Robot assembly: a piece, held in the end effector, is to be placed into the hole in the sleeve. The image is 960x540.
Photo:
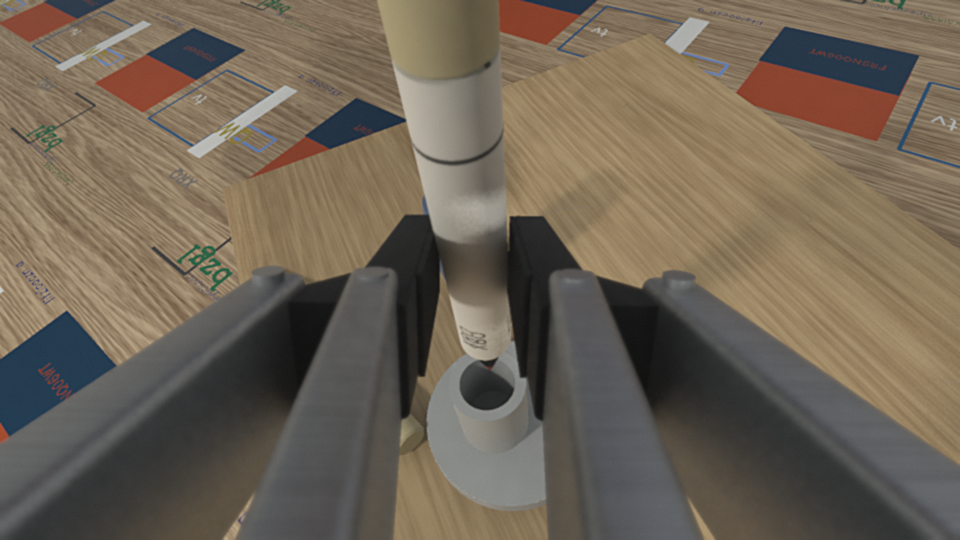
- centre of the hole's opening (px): (487, 383)

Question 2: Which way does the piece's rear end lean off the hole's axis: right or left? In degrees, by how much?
1° right

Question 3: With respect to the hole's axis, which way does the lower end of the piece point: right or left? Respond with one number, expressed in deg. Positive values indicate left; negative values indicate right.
1
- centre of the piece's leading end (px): (489, 367)
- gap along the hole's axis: 16 mm
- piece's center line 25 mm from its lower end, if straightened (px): (483, 331)

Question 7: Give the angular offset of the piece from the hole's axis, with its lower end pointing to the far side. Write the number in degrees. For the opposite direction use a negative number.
6

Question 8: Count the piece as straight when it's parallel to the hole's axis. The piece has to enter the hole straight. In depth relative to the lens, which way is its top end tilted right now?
Toward the lens
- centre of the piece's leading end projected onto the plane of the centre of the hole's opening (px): (493, 386)

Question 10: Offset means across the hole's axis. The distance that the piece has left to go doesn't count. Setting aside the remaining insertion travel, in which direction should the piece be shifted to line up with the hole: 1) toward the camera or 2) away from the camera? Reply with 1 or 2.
2

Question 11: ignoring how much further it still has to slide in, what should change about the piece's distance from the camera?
make it farther
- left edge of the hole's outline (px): (459, 389)
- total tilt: 6°
